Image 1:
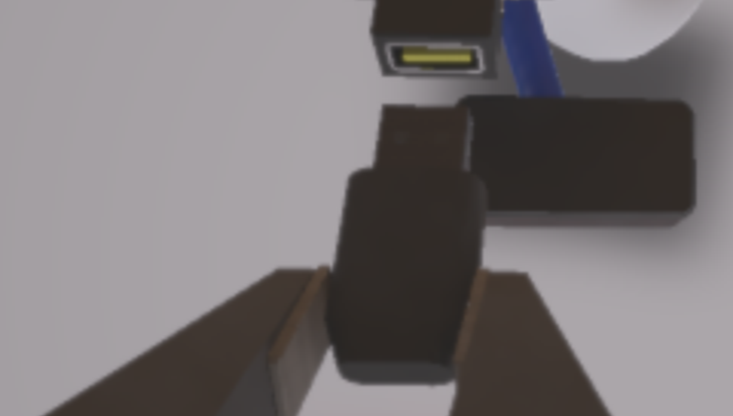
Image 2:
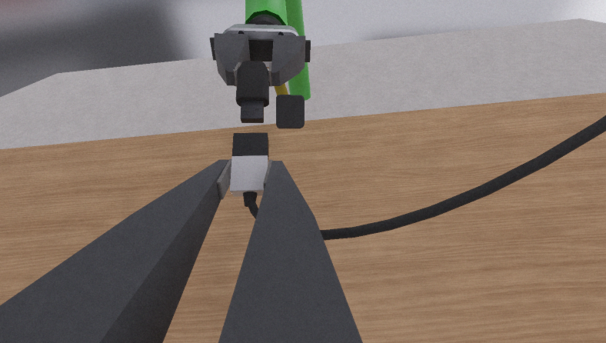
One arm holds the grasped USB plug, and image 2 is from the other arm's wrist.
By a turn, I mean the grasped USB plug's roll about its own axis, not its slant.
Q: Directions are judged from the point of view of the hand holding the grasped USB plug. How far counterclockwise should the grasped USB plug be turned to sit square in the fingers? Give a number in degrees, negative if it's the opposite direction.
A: 0

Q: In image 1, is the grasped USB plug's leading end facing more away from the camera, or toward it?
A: Away

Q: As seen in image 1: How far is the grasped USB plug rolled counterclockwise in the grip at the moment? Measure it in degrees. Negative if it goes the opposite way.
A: 0

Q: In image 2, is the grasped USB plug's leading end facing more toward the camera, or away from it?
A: Toward
